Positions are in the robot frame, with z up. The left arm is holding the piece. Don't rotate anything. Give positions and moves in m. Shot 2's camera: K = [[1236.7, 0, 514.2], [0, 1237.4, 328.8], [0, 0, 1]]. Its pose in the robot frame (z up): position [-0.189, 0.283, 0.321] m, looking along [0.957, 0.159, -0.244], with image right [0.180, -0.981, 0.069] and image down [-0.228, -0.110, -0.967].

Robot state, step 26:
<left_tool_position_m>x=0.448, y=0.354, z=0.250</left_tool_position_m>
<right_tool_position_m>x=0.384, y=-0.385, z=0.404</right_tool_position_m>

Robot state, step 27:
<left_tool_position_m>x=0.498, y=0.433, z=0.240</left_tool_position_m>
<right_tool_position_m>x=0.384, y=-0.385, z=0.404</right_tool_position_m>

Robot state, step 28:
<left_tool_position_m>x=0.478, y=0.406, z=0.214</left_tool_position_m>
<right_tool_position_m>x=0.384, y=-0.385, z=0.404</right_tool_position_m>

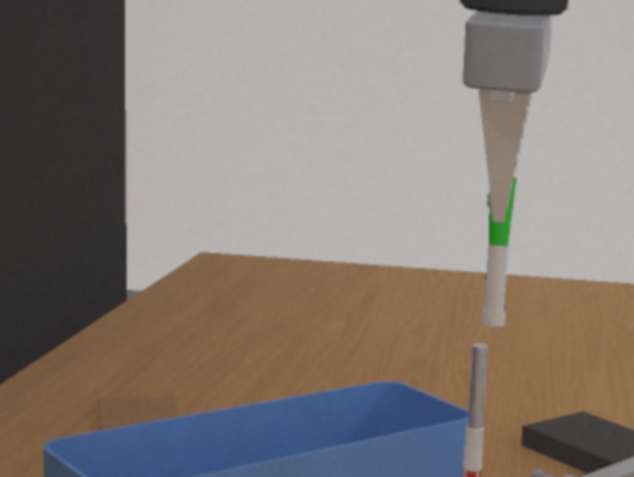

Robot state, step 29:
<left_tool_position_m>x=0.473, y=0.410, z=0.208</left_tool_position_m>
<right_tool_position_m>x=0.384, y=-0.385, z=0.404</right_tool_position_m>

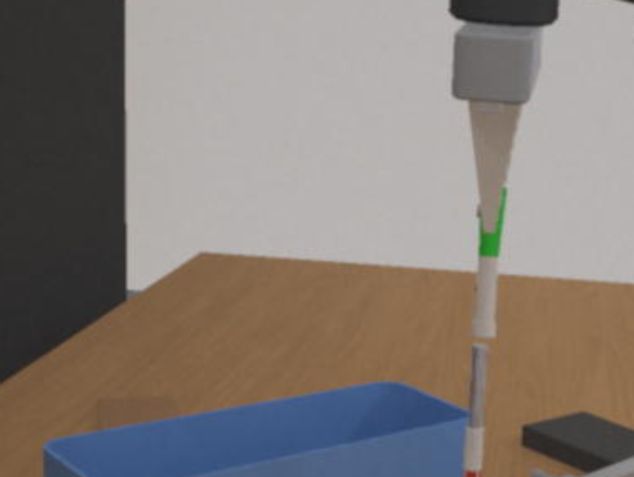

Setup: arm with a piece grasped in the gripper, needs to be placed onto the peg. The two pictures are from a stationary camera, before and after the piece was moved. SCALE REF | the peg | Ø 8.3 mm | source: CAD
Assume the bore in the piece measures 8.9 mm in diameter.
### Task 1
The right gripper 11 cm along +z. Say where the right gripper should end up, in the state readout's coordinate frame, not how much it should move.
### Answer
x=0.384, y=-0.385, z=0.514

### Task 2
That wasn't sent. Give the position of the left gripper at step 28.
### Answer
x=0.478, y=0.406, z=0.214
